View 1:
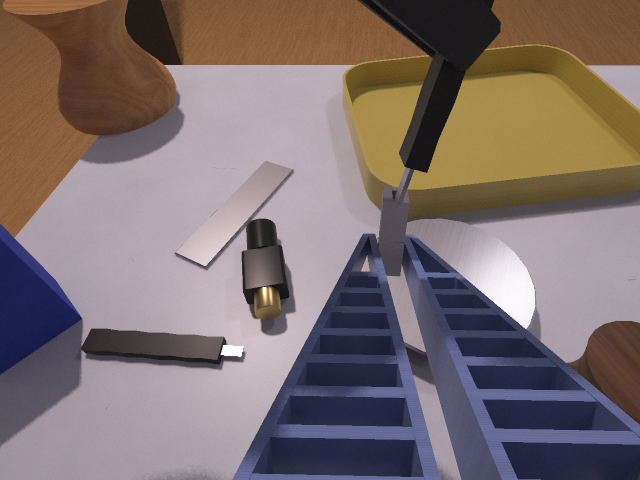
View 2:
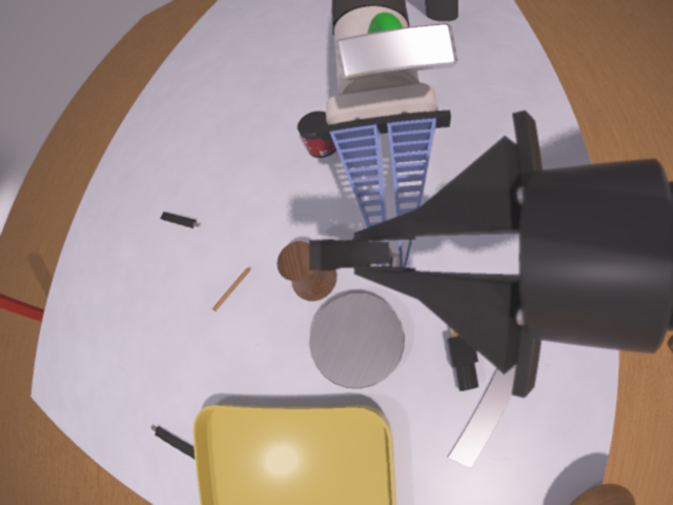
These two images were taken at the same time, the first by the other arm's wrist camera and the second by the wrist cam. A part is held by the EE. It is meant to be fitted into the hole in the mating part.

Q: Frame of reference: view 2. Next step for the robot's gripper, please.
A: Swing the part's back end 13.5 deg right, pivoting on its tip. Roll it 3.9 deg clockwise, as seen from its back end. Move the part 6 mm toward the bottom of the picture. Then slide it straight in.

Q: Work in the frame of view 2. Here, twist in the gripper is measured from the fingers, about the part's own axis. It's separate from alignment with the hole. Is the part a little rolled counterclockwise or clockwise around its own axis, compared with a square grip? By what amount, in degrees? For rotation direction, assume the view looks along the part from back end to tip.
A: Hard to tell from this view: somewhere between 5.0 deg clockwise and 24.0 deg counterclockwise. A closer look or another angle would help.
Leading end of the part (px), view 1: x=397, y=201
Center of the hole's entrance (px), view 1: x=395, y=194
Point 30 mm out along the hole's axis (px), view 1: x=408, y=79
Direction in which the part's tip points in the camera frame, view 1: [-0.24, 0.85, 0.46]
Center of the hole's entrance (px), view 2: x=391, y=261
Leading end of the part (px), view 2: x=391, y=252
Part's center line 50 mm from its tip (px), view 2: x=356, y=253
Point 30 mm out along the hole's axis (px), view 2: x=384, y=262
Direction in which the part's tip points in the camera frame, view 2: [0.50, -0.01, 0.87]
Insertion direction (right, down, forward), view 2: [0.29, 0.02, 0.96]
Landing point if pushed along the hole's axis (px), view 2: x=391, y=252
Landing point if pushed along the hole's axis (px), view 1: x=397, y=202

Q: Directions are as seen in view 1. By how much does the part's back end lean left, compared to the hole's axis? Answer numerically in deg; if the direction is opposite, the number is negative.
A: -13.2

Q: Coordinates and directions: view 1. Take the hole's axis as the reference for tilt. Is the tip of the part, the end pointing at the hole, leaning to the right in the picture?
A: No
